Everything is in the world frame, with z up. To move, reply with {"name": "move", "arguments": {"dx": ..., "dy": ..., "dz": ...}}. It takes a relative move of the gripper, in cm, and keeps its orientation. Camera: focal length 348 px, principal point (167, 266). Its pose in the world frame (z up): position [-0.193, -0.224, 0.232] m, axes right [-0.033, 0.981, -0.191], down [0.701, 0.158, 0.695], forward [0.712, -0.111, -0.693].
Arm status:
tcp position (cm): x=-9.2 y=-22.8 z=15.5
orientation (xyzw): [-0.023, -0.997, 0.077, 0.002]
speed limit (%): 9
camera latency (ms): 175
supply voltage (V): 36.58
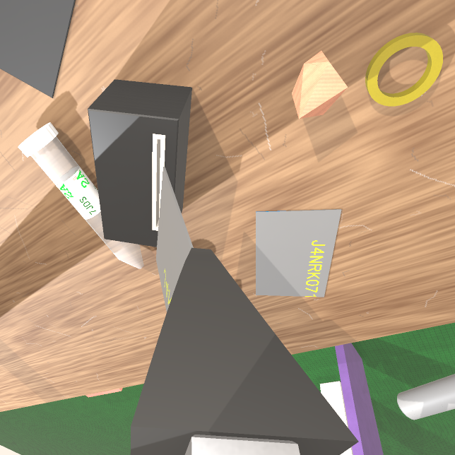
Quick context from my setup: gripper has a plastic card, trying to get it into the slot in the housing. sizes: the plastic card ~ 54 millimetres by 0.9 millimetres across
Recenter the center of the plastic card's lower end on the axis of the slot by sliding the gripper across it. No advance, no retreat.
{"name": "move", "arguments": {"dx": -0.4, "dy": -0.5, "dz": 0.0}}
